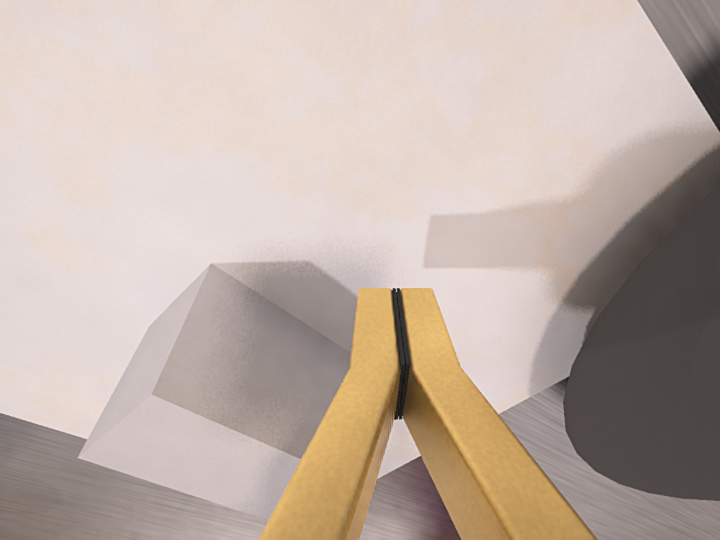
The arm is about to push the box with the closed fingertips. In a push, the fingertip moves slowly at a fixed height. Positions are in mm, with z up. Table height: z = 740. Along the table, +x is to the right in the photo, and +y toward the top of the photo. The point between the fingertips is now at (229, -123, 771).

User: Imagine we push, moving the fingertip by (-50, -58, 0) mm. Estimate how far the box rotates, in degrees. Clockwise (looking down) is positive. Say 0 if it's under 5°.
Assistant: 34
